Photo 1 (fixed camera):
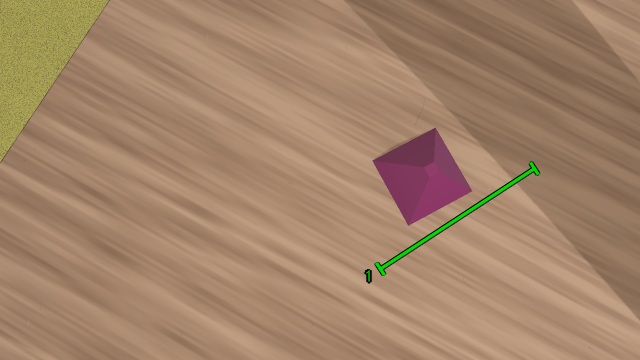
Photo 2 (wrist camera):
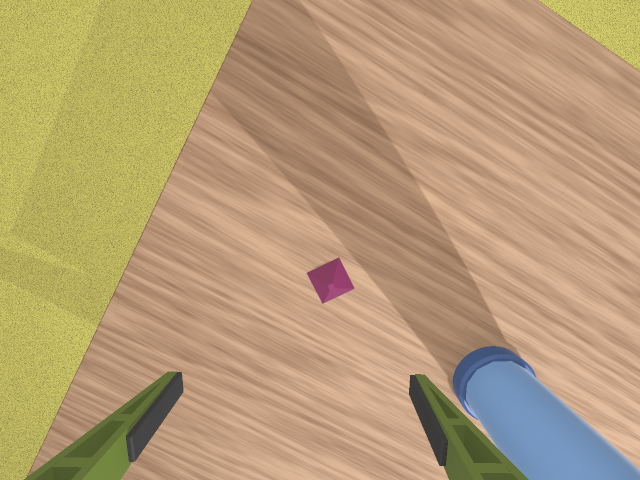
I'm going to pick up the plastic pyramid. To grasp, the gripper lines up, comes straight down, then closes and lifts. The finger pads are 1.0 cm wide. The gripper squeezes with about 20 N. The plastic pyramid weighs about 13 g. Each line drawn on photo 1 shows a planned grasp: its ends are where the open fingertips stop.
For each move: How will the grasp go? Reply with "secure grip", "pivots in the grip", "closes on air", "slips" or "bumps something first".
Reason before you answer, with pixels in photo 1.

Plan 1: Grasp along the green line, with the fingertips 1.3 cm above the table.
Open fingertips: [380, 268] and [534, 168]
Way in: clear.
Between the pads: nothing. They close 1.4 cm to the side of it.
Answer: closes on air
